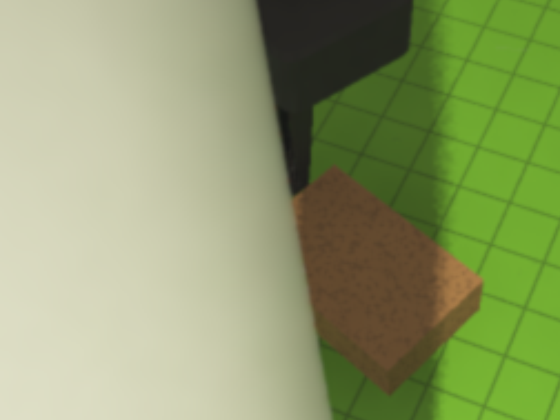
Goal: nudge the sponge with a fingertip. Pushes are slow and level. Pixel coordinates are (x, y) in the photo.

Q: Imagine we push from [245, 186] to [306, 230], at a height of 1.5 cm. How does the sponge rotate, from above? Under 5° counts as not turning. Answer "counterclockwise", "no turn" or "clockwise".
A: no turn
